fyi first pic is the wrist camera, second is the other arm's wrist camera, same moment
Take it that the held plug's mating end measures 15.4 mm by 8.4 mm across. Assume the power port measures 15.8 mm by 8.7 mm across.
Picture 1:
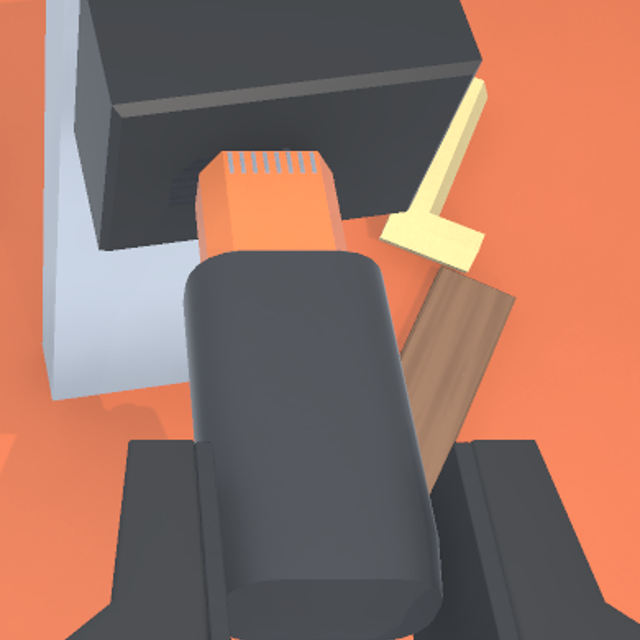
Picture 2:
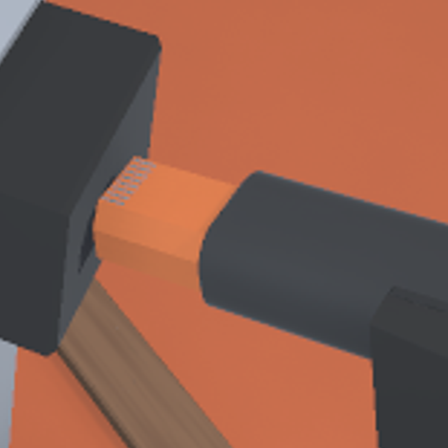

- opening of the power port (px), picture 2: [99, 217]
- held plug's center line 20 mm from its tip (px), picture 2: [246, 240]
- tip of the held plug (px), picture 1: [264, 177]
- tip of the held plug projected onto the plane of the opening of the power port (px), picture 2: [106, 196]
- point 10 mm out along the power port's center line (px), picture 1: [255, 247]
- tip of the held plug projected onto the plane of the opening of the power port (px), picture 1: [261, 164]
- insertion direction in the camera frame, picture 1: [-0.16, -0.91, 0.38]

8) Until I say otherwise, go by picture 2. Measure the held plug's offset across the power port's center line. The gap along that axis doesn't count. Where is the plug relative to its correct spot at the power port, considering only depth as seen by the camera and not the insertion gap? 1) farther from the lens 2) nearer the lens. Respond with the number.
1

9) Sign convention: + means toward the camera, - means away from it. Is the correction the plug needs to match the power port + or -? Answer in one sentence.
The correction is +.
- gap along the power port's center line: 2 mm
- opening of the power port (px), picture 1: [236, 176]
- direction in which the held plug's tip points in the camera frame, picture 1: [0.00, -0.82, 0.57]

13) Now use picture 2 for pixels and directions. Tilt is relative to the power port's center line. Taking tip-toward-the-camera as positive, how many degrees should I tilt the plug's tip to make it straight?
15 degrees

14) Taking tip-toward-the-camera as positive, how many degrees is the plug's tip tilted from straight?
-15 degrees

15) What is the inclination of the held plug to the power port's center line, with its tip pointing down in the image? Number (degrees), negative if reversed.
2

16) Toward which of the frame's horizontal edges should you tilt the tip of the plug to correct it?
Toward the top edge
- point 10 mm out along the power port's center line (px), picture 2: [165, 241]
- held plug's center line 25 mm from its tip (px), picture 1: [288, 341]

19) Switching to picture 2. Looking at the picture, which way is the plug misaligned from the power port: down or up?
Up
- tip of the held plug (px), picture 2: [118, 201]

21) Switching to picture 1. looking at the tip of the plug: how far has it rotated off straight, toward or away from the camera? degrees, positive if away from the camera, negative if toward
+14°

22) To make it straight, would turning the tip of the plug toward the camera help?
Yes
